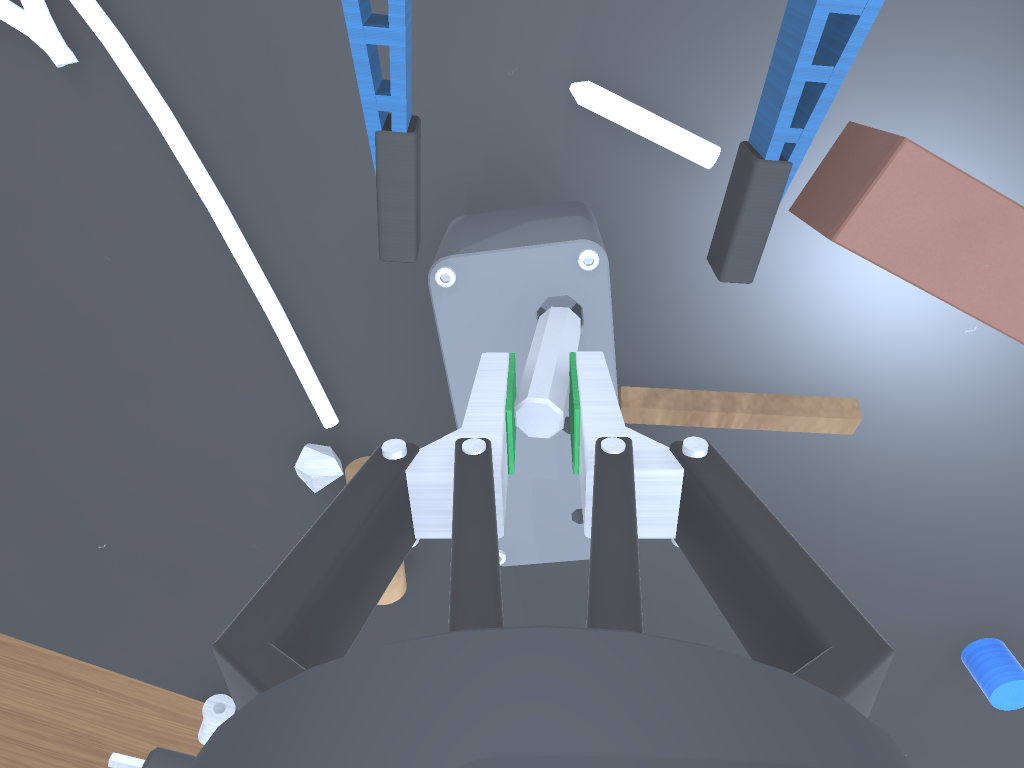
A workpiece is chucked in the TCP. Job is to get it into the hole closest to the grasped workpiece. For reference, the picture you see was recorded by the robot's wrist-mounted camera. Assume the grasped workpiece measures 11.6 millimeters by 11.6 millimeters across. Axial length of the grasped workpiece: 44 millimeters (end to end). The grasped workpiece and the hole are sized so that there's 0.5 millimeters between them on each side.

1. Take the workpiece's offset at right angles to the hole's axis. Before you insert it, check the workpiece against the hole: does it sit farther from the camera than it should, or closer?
Farther
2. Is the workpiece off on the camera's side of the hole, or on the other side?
the other side
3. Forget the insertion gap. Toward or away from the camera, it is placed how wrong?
Too far away from the camera
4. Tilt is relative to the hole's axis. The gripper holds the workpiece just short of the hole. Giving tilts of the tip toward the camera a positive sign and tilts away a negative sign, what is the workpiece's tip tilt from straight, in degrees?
+7°
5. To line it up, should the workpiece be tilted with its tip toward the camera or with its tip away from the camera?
Tilt it 7° with its tip away from the camera.
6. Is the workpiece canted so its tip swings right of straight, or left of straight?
Right
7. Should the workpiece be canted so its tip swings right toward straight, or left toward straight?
Left
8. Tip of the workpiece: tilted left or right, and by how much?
Right by 9°
